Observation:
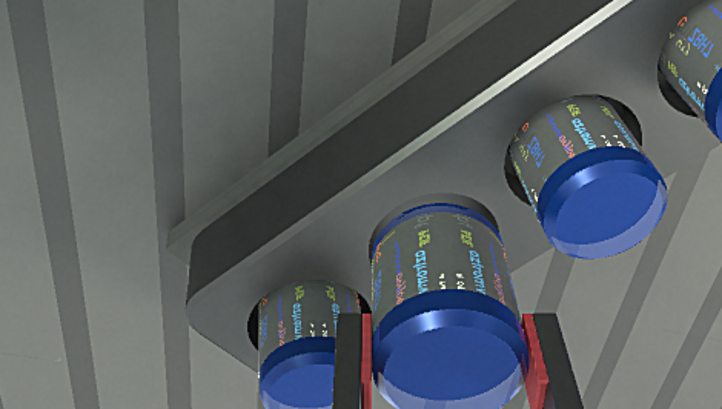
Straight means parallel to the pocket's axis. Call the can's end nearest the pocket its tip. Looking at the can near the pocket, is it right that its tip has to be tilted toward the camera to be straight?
Yes
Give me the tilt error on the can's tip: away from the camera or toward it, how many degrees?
Away from the camera, 5.9°
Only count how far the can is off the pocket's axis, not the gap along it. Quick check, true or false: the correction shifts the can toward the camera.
False
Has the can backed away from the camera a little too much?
No
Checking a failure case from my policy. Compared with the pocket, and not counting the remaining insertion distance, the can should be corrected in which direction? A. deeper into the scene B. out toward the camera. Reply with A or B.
A
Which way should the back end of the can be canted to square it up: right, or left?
It should be canted right.
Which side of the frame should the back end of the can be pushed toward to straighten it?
Right
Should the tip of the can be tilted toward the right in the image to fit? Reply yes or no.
no
